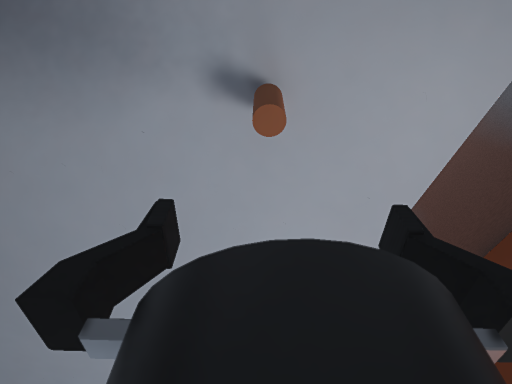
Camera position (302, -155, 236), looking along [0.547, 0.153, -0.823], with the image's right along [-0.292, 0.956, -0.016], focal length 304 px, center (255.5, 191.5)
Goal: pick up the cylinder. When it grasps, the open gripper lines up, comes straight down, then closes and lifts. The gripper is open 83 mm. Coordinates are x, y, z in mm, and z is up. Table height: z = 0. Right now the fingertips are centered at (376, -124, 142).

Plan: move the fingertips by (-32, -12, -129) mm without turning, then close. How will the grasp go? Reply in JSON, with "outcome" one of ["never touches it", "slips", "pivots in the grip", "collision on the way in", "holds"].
{"outcome": "never touches it"}

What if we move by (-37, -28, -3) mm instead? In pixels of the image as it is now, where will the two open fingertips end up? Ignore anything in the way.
(112, 112) and (365, 119)

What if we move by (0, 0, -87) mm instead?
(208, 132) and (338, 135)

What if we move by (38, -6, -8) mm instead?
(156, 265) and (326, 269)

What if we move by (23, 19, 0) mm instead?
(212, 267) and (396, 272)

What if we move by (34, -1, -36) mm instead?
(182, 223) and (329, 227)

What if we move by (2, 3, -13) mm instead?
(190, 207) and (378, 212)
